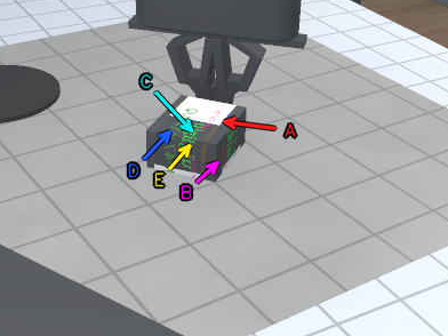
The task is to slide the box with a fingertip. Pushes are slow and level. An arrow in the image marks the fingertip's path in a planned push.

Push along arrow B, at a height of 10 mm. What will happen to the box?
It slides, and turns counterclockwise by about 15° (seen from above).
